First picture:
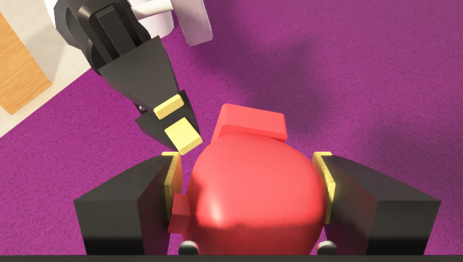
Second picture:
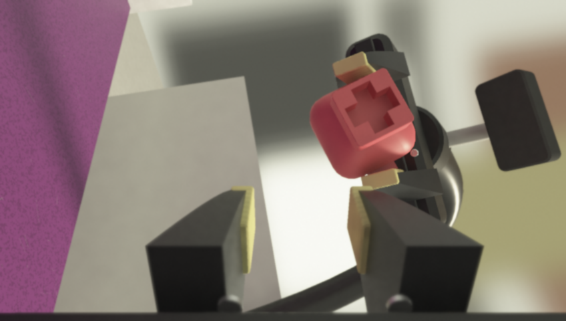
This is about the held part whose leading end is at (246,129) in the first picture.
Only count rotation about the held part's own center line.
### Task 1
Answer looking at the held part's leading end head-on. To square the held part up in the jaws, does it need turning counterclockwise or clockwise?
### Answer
clockwise

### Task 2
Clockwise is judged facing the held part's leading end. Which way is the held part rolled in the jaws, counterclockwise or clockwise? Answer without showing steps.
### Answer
counterclockwise

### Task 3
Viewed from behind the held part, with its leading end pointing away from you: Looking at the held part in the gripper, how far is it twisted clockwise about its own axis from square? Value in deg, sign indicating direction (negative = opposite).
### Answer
14

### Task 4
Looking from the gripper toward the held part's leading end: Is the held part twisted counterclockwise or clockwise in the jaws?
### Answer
clockwise
